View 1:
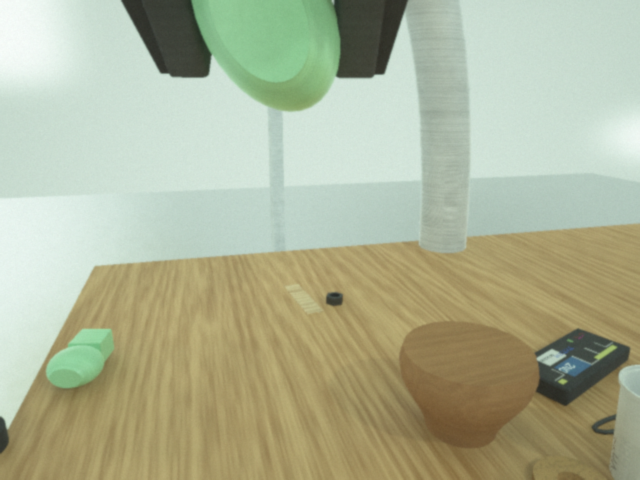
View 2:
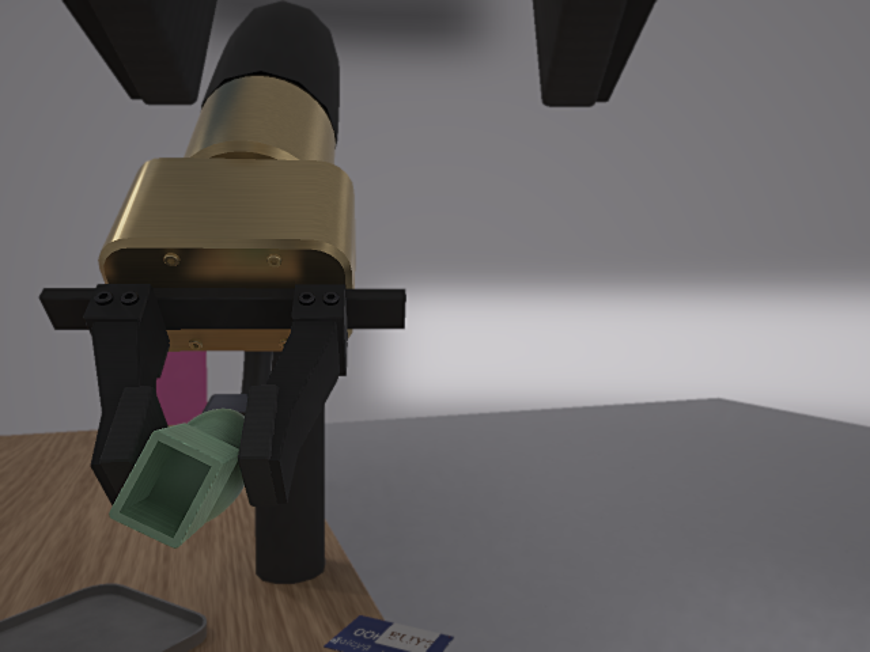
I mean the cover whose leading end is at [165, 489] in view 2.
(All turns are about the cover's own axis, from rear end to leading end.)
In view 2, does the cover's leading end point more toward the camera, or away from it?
toward
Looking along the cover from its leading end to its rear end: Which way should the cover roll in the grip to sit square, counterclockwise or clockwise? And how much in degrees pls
counterclockwise, 27°
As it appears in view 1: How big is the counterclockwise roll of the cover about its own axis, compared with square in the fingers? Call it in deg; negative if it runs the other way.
27
